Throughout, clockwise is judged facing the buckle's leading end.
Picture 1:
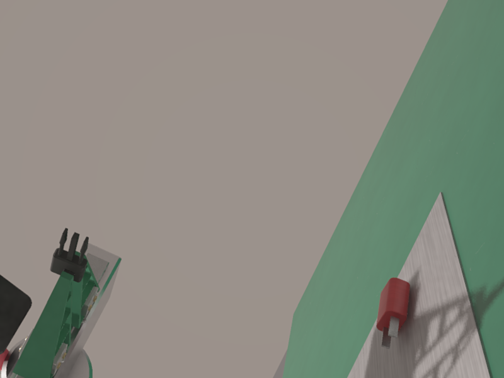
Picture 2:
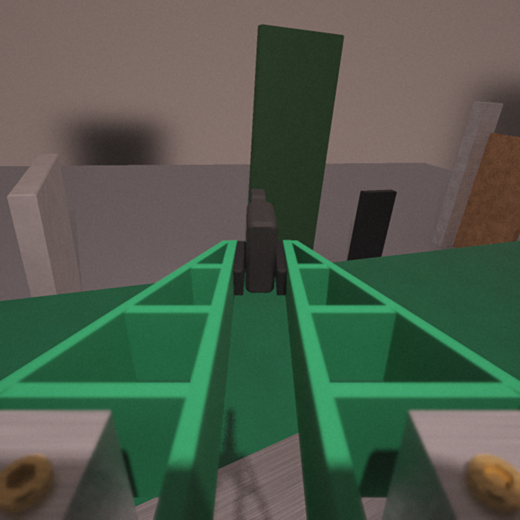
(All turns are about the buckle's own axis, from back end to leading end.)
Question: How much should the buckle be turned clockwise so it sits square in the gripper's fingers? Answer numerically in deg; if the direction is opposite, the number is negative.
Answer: 2

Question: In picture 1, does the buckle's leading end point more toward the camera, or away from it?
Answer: toward
